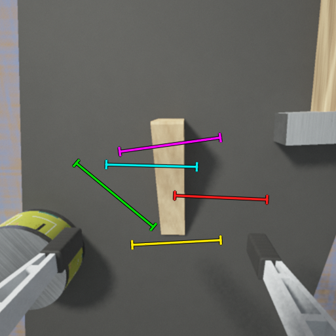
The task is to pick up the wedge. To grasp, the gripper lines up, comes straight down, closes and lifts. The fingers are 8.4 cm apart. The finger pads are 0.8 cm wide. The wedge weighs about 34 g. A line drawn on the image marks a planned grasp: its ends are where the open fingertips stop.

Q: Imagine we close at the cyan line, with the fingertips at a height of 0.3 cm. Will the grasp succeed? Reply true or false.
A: true
